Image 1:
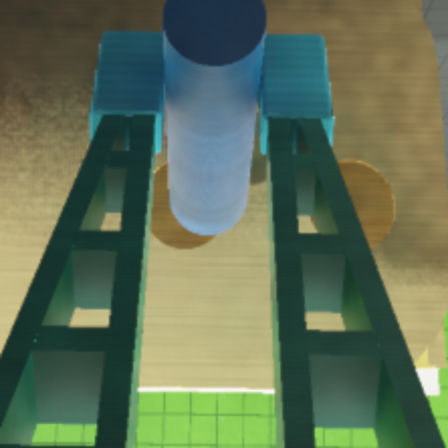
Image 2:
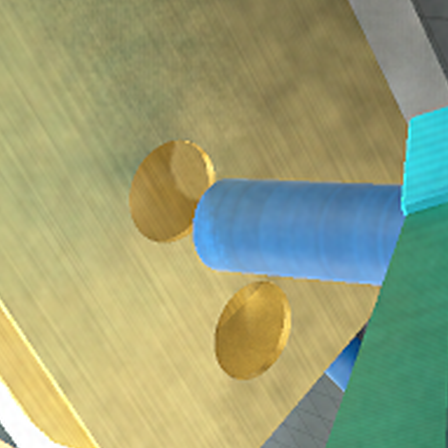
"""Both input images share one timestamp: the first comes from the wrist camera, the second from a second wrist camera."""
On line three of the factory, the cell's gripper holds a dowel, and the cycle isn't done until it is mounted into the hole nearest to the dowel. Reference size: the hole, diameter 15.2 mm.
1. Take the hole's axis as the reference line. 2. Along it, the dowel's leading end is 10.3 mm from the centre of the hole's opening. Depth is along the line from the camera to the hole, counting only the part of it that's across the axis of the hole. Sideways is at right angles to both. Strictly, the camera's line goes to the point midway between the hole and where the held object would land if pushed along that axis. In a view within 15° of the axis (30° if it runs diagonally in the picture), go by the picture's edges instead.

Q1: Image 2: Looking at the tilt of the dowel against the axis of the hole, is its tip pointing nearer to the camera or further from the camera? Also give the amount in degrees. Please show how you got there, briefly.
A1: Tip at (225, 223)
20 mm back along its center line: (332, 230)
If it were straight, that would be at (315, 249)
The difference has a component of 12.3 px further from the camera
At about 5.35 px/mm, that's 12.3 / 5.35 = 2.3 mm
Its tail end leans asin(2.3 / 20) = 7° that way, so its tip points nearer to the camera
=> Nearer, 7 deg
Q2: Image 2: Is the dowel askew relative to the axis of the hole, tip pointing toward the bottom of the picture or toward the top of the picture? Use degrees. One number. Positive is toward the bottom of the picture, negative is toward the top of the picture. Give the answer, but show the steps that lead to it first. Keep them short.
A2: Tip at (225, 223)
20 mm back along its center line: (332, 230)
If it were straight, that would be at (315, 249)
The difference has a component of 23.0 px toward the top of the picture
At about 7.69 px/mm, that's 23.0 / 7.69 = 3.0 mm
Its tail end leans asin(3.0 / 20) = 9° that way, so its tip points toward the bottom of the picture
=> 9
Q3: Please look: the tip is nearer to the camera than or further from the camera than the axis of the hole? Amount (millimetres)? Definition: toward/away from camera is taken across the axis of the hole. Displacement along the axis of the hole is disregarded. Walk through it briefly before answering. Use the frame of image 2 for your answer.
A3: Tip at (225, 223), hole at (173, 191)
Gap along the axis ≈ 10.3 mm
Pushed straight in, it lands at (184, 212)
Its miss has a component of 16.9 px further from the camera
Scale that way ≈ 5.38 px/mm
Offset = 16.9 / 5.38 = 3.1 mm
=> Further, 3.1 mm
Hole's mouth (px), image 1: (185, 202)
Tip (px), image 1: (208, 194)
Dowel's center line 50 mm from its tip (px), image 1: (212, 65)
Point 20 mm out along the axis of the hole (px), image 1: (183, 184)
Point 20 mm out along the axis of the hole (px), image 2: (256, 213)
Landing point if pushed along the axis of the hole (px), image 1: (208, 203)
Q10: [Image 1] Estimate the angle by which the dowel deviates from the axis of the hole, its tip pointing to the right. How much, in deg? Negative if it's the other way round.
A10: -1
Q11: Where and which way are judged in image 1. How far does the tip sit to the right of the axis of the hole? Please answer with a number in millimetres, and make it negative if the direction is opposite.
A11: 4.0
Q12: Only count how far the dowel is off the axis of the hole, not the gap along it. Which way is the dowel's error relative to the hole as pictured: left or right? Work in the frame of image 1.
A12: Right
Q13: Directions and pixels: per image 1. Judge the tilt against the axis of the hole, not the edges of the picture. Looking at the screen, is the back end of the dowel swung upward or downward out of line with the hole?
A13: upward
